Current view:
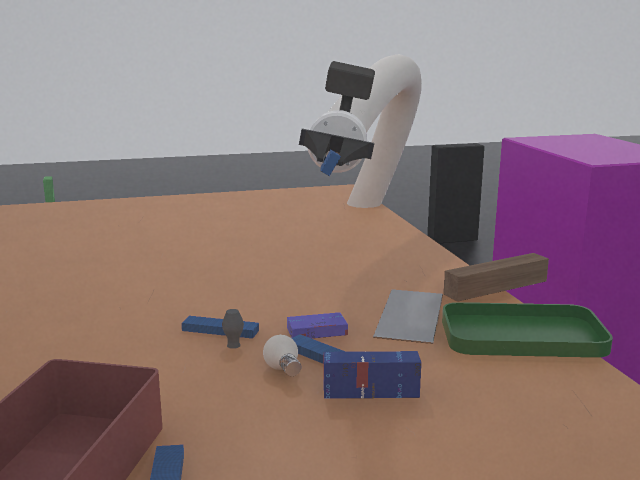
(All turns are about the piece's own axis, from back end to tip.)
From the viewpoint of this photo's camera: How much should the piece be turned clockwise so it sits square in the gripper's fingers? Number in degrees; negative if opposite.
-19
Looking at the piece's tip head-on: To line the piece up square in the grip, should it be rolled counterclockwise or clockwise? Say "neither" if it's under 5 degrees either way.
Counterclockwise
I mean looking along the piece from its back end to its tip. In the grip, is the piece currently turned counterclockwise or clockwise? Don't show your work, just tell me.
Counterclockwise
